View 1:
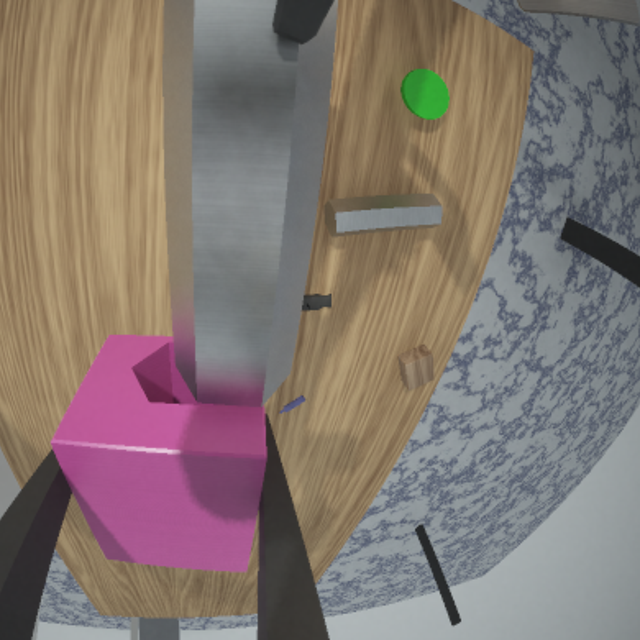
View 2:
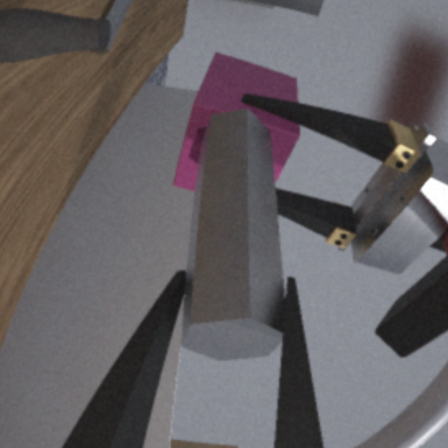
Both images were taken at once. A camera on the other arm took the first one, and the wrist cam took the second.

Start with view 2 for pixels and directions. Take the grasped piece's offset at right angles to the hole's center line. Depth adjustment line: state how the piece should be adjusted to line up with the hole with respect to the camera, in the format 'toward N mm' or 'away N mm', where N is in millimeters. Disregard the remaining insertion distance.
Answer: away 15 mm
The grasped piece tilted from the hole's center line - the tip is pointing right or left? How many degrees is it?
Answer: left, 5 deg
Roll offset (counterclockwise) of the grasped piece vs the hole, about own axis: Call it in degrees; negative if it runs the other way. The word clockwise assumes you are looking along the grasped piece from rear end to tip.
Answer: -1
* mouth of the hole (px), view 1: (189, 370)
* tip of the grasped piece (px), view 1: (232, 369)
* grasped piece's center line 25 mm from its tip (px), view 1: (235, 303)
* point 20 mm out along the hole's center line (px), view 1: (187, 319)
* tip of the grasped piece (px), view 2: (235, 136)
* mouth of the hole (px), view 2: (222, 151)
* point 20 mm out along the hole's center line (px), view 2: (217, 172)
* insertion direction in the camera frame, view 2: [-0.01, -0.80, 0.60]
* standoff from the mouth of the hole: 4 mm
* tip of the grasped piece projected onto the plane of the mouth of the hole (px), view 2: (236, 132)
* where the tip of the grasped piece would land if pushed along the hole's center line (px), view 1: (232, 379)
